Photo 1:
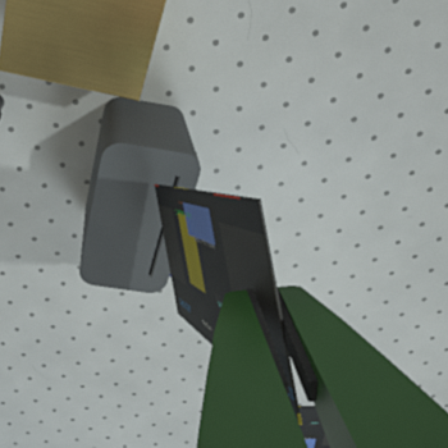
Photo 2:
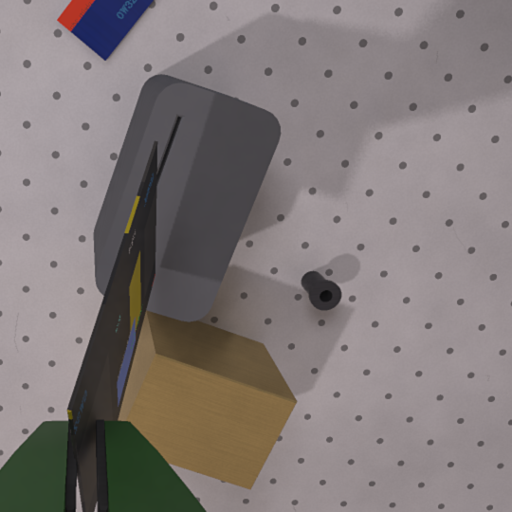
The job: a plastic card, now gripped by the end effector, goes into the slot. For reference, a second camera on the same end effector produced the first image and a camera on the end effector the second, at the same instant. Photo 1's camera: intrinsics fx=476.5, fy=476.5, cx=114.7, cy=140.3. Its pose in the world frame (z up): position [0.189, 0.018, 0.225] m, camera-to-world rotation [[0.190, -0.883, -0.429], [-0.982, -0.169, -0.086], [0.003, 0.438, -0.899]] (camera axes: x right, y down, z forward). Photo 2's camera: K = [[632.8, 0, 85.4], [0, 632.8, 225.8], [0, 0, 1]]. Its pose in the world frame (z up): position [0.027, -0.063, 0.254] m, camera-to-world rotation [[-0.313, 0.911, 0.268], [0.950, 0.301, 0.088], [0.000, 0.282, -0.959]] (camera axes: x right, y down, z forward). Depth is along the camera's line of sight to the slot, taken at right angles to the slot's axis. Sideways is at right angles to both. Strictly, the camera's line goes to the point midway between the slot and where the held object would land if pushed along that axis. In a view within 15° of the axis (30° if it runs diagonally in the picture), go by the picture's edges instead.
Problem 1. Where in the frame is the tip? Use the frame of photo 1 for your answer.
(166, 248)
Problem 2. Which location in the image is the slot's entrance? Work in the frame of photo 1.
(162, 229)
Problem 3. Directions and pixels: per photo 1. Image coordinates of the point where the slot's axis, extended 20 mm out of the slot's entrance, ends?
(167, 259)
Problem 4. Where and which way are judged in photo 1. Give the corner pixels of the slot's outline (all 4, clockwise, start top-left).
(175, 179), (177, 179), (151, 274), (148, 274)
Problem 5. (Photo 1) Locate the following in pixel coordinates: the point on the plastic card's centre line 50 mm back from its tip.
(217, 276)
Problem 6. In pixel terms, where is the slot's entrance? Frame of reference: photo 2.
(151, 196)
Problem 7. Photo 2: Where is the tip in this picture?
(155, 213)
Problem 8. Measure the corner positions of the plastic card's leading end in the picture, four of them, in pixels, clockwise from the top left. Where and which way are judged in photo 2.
(154, 144), (157, 144), (155, 271), (152, 271)
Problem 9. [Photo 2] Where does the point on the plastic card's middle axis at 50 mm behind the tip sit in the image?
(117, 344)
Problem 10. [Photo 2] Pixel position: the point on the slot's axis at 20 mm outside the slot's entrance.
(158, 212)
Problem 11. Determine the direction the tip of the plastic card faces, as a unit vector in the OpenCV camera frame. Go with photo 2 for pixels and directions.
[0.26, -0.66, 0.70]
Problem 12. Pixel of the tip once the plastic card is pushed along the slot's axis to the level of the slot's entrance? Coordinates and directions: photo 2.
(150, 201)
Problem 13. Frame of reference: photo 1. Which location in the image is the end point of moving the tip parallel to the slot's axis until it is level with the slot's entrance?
(163, 226)
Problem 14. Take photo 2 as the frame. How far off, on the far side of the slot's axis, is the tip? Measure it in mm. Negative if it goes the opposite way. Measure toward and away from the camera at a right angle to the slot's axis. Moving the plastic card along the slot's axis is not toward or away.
1.4
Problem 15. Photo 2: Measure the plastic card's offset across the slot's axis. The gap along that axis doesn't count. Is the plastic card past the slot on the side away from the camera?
Yes
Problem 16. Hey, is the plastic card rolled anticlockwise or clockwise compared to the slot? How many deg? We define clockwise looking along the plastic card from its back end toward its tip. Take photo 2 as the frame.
anticlockwise, 18°
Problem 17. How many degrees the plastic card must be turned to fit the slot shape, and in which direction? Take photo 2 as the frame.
18° clockwise
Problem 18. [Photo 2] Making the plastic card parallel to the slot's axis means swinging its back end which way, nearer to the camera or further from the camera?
nearer
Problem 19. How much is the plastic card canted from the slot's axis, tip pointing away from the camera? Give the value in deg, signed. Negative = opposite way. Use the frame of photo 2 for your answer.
-19
